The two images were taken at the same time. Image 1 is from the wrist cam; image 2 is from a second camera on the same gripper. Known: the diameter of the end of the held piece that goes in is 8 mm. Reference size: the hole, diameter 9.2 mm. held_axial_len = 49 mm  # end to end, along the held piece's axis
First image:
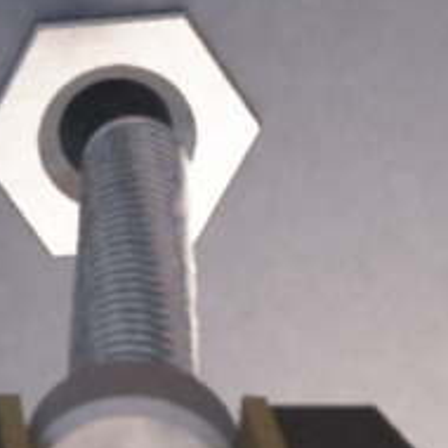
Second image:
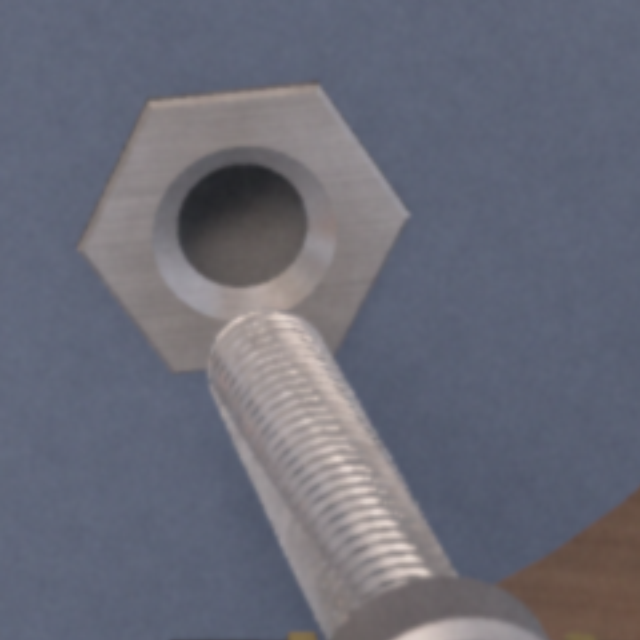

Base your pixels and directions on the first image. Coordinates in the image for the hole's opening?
(117, 139)
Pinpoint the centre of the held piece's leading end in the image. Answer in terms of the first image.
(135, 163)
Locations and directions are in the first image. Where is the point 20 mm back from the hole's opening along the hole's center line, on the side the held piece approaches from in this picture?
(142, 242)
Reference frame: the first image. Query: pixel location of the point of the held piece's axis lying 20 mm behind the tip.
(133, 278)
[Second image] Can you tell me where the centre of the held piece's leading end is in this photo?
(264, 362)
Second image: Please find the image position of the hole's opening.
(244, 234)
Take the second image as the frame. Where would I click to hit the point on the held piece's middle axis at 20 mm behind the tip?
(330, 489)
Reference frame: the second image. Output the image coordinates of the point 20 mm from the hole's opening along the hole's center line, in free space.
(272, 341)
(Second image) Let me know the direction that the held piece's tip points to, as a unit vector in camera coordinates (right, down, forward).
[-0.13, -0.40, 0.91]
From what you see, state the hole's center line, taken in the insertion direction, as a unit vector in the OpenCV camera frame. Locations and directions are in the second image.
[-0.03, -0.41, 0.91]
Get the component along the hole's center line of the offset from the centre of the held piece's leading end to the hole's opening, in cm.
1.42
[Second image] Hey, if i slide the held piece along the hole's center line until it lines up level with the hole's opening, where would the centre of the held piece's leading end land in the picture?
(245, 285)
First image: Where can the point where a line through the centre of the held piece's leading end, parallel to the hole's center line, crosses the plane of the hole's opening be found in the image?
(118, 95)
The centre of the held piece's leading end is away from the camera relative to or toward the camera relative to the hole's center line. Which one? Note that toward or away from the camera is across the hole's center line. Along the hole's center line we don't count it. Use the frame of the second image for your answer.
Away
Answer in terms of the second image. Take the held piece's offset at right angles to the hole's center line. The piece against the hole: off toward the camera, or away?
away
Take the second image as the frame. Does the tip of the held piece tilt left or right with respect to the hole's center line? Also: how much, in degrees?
6° left
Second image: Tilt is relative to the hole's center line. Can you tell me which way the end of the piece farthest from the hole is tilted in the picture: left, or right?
Right
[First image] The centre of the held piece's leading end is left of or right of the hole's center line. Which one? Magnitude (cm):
0.09 cm right
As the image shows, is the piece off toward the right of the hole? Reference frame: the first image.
Yes
